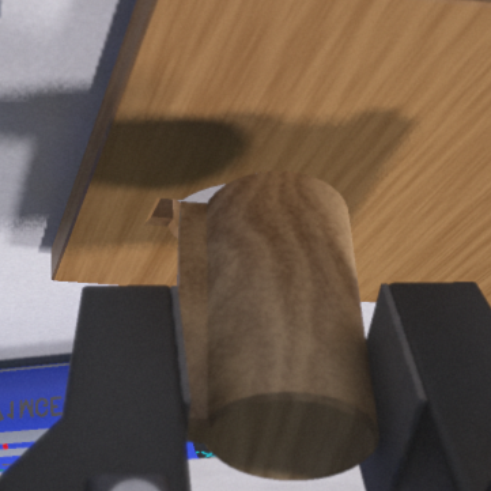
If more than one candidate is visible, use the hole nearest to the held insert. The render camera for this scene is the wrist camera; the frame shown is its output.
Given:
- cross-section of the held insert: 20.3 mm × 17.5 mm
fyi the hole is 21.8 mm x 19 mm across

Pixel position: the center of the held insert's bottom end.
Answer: (274, 216)

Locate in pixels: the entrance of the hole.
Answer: (241, 218)

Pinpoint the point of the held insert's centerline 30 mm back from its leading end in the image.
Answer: (289, 441)

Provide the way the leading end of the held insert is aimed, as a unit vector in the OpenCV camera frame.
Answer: [0.11, -0.70, 0.70]

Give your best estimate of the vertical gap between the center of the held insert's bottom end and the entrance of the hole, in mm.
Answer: 8.4 mm

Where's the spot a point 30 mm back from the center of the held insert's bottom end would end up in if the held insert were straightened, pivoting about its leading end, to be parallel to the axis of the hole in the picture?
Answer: (308, 466)

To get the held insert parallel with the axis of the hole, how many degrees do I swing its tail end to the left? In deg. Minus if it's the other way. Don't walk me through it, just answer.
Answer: -3.1

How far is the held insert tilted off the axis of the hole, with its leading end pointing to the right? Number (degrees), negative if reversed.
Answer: 3.1

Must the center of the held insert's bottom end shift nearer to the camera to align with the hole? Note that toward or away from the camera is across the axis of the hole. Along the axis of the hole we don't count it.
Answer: No

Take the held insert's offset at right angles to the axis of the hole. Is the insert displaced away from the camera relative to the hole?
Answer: No

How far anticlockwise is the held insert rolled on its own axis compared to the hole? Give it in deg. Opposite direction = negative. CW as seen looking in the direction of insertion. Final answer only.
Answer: 10.6

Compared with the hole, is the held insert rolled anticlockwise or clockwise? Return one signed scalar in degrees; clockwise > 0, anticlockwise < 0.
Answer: -10.6

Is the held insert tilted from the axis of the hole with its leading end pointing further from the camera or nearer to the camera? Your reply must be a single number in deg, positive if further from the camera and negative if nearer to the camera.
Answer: 13.4

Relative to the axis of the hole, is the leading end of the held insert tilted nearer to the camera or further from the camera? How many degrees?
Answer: Further, 13.4°
